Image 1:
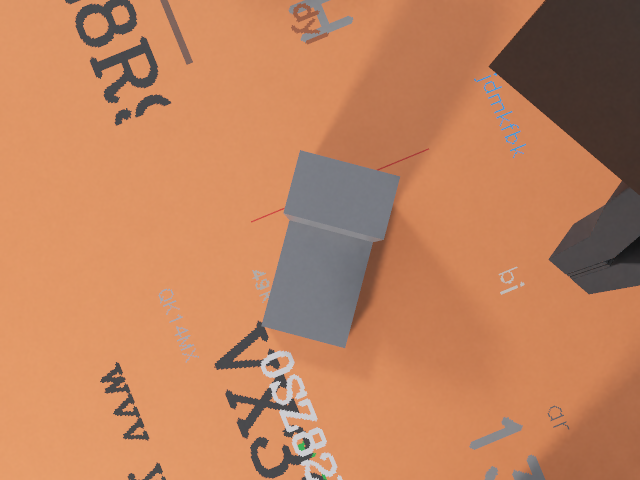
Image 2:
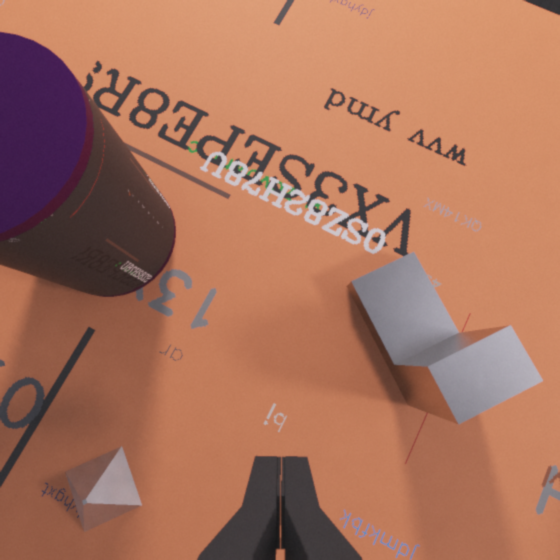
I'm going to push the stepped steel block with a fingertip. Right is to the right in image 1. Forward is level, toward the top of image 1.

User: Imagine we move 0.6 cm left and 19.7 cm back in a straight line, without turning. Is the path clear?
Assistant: No
